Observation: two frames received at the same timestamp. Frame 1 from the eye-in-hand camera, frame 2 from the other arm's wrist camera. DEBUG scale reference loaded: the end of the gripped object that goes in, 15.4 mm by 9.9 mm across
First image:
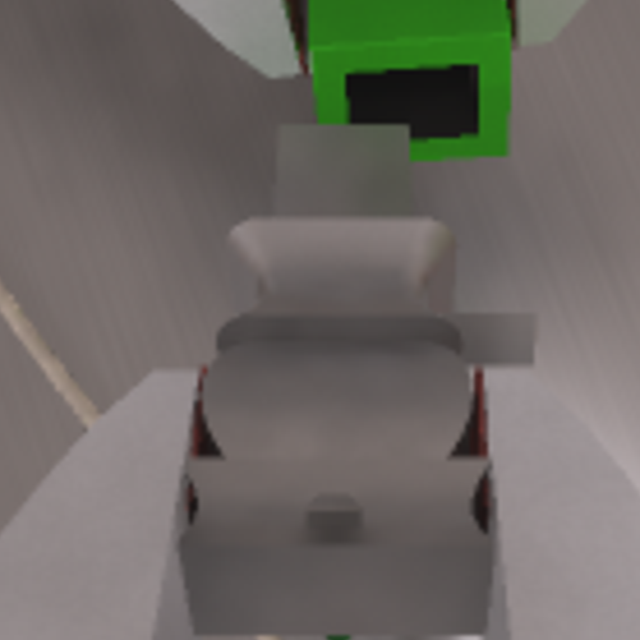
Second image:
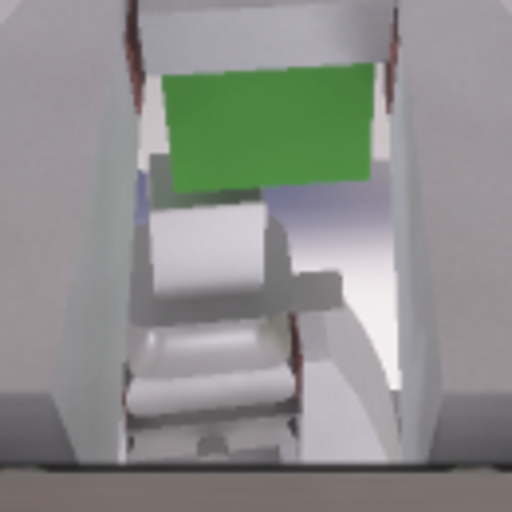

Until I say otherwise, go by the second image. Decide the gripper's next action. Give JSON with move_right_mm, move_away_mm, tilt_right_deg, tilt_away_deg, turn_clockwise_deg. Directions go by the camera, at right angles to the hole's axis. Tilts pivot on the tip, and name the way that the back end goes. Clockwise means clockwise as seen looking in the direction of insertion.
{"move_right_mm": 8.8, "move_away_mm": 0.0, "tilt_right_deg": 3, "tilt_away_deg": 0, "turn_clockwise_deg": -3}
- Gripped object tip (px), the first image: (345, 155)
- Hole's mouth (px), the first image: (413, 105)
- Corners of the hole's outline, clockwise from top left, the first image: (344, 73), (479, 63), (479, 135), (350, 144)
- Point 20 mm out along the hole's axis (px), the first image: (424, 211)
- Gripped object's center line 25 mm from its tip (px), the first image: (341, 303)
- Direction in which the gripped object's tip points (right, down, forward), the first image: [0.00, -0.75, 0.66]
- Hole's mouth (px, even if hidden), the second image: (268, 130)
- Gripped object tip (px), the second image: (205, 177)
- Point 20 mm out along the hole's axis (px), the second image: (271, 222)
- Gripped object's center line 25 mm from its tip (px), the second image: (206, 283)
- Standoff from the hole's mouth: 9.0 mm
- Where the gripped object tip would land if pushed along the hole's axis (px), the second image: (201, 134)
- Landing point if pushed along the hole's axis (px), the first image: (343, 109)
